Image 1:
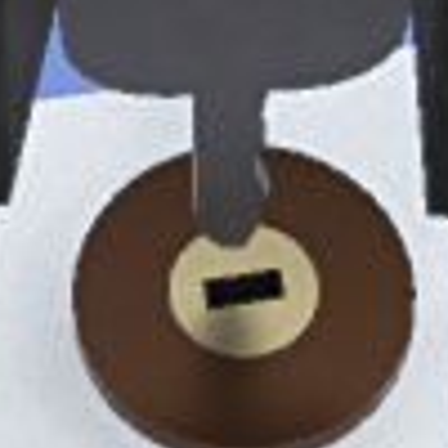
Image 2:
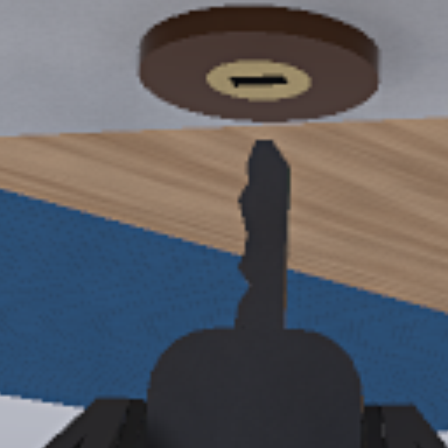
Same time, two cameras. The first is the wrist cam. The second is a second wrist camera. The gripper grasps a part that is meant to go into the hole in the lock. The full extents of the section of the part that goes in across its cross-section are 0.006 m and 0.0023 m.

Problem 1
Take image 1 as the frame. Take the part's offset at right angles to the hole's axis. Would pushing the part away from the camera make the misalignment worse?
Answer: Yes

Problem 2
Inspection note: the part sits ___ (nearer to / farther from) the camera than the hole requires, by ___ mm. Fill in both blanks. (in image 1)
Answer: Farther from, 0.8 mm

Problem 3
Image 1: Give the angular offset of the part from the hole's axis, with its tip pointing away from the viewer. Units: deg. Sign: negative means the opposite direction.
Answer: -0.8

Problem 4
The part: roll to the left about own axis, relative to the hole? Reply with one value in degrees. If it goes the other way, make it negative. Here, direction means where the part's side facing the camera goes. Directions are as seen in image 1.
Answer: 6.3

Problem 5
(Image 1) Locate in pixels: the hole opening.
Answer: [243, 289]

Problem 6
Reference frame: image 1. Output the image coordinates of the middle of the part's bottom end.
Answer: [232, 235]

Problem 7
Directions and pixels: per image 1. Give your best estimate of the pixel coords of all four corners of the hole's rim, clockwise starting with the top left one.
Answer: [201, 280], [280, 267], [286, 298], [207, 310]

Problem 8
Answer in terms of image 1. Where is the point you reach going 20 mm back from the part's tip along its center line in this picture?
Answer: [233, 92]

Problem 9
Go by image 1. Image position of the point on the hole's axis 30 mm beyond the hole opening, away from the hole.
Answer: [248, 82]

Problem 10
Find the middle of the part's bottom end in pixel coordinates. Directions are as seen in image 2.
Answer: [265, 142]

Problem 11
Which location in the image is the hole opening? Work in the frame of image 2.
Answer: [258, 80]

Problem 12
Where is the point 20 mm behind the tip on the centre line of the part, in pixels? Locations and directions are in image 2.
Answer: [258, 312]

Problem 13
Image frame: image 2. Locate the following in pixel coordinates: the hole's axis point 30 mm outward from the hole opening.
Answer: [247, 334]

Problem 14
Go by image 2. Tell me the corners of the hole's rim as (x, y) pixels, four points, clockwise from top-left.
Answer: [228, 77], [283, 74], [288, 83], [234, 86]

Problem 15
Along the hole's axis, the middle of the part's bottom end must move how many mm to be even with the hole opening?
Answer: 7.1 mm

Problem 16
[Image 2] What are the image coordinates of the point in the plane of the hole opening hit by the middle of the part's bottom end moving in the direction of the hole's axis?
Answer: [267, 83]

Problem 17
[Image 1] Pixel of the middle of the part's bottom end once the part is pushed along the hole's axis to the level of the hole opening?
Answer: [231, 280]
